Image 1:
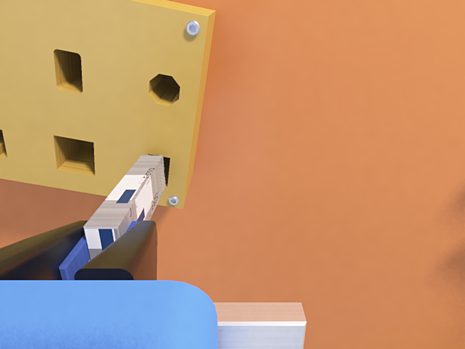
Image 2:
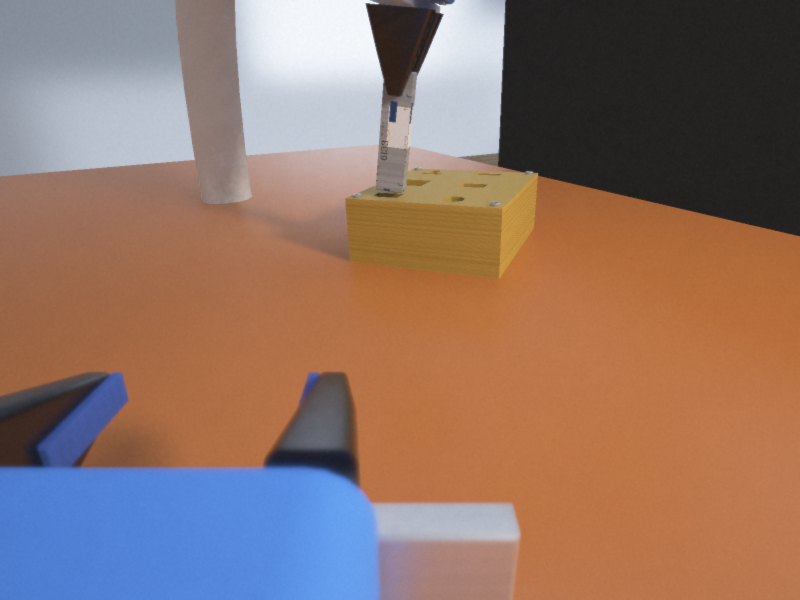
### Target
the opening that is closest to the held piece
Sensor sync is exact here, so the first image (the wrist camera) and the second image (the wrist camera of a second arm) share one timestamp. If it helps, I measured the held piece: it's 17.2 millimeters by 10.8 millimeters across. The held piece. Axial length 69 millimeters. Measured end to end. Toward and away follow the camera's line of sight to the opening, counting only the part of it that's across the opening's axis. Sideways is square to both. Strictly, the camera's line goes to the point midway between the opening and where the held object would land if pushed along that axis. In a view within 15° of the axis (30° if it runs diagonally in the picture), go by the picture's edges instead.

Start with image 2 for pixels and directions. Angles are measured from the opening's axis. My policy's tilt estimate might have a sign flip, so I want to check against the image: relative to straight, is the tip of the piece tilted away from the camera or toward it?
The tip is tilted away from the camera.
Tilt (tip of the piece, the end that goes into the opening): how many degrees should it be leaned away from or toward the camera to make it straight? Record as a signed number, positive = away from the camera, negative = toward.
-4°
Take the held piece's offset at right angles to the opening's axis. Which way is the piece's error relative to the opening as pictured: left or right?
Right
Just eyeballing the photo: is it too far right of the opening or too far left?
It's too far right.
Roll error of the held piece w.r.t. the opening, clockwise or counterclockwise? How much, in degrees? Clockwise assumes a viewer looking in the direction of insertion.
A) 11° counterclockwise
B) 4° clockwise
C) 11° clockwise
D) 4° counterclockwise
A
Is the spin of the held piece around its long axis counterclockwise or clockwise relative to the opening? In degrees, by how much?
11° counterclockwise
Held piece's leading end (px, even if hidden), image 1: (154, 170)
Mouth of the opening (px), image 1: (158, 170)
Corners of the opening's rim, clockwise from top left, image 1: (148, 154), (170, 157), (167, 186), (146, 183)
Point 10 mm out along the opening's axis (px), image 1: (153, 180)
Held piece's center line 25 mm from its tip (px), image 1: (141, 191)
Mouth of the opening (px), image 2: (387, 195)
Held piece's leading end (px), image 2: (390, 189)
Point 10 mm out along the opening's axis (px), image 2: (386, 179)
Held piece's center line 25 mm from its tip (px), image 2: (394, 149)
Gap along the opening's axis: 3.4 mm
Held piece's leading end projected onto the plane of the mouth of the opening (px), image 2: (391, 194)
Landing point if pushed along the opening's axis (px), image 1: (155, 167)
